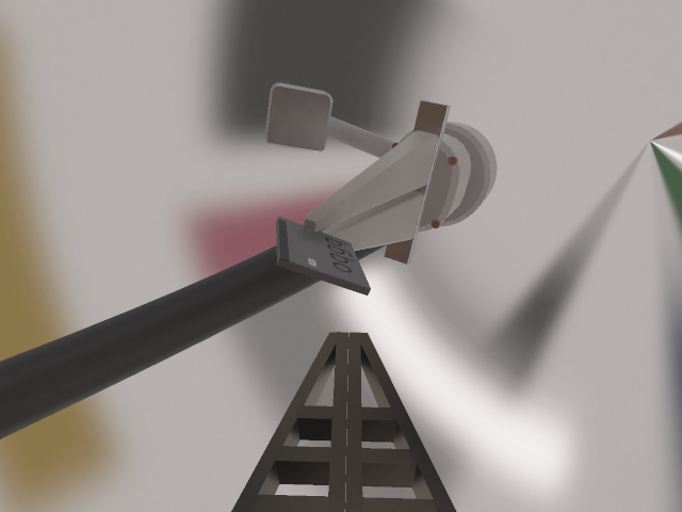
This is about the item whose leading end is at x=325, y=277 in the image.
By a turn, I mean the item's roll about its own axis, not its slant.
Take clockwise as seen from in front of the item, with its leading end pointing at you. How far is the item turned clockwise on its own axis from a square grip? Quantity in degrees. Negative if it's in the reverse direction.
14

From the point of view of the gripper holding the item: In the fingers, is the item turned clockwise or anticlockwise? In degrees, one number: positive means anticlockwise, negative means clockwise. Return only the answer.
14

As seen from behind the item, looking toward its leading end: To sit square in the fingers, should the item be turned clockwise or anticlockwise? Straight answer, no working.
Clockwise

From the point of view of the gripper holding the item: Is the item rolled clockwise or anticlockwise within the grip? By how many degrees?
Anticlockwise, 14°
